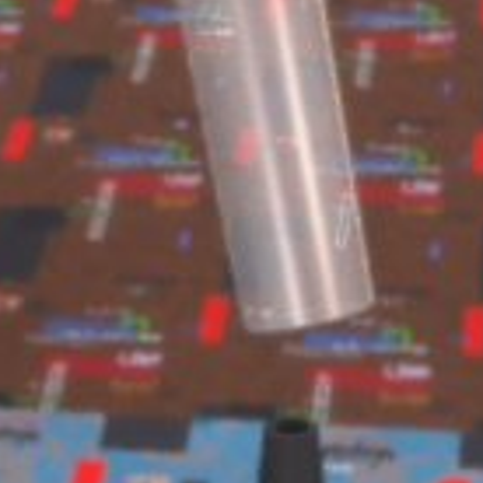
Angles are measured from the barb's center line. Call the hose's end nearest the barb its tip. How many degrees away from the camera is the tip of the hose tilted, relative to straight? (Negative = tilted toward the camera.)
-9.8°
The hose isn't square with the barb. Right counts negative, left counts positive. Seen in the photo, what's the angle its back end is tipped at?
11.3°
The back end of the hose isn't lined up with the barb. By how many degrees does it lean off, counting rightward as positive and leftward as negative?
-11.3°
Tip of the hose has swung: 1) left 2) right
2
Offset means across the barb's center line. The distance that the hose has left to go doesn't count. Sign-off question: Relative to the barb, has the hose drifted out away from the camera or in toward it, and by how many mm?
Out away from the camera, 5 mm
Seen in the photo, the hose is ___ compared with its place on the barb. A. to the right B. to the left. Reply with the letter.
A
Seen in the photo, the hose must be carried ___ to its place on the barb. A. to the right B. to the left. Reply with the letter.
B
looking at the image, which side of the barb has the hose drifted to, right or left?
right
